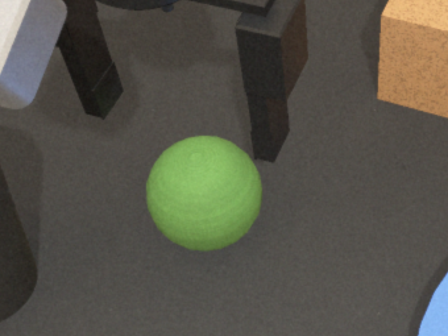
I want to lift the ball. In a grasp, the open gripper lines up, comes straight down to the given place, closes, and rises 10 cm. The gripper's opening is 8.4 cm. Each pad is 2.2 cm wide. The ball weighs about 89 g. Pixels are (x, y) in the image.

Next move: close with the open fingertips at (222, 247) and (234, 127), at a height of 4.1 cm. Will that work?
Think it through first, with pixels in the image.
Way in: clear.
The fingers overlap it by 2.5 cm from their tips.
Width at the pads: 6.1 cm
Once gripped, the pads press on it about 15° from head-on.
Weight: about 89 g
Center of mass: (204, 193), 1.5 cm horizontally from the middle of where it's gripped
The pads can hold that.
Answer: Yes.
